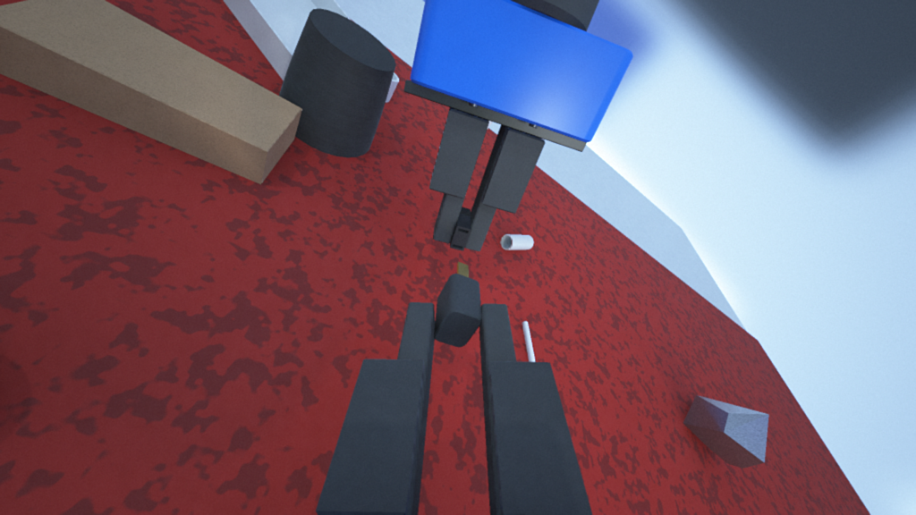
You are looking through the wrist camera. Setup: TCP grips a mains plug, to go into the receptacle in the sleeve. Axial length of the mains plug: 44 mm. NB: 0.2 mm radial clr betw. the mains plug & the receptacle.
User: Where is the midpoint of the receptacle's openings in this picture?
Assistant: [460, 238]
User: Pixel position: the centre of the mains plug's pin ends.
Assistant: [458, 271]
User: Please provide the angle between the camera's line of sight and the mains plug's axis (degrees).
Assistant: 38
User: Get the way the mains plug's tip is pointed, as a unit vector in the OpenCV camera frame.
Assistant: [0.01, -0.58, 0.82]
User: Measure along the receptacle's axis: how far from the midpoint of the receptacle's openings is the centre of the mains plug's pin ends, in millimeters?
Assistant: 29.5 mm
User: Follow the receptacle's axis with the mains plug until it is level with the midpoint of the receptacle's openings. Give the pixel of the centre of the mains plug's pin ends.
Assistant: [458, 244]
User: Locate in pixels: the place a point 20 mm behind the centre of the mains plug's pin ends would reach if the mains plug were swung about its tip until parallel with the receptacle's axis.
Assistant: [457, 295]
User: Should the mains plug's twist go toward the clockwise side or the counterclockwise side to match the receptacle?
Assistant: counterclockwise
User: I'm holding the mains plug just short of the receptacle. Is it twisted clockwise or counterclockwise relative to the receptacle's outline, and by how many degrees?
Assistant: Clockwise, 7 degrees.
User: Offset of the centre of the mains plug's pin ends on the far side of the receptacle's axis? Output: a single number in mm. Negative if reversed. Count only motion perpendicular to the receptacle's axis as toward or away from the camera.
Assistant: 4.6
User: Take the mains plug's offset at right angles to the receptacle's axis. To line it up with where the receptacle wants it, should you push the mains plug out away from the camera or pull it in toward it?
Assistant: Pull in
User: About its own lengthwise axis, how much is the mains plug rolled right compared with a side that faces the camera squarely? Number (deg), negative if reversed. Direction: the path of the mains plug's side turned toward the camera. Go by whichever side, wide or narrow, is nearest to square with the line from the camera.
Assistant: 24
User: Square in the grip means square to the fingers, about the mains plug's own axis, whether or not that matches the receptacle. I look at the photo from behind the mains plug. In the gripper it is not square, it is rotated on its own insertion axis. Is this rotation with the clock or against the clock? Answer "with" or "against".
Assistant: with
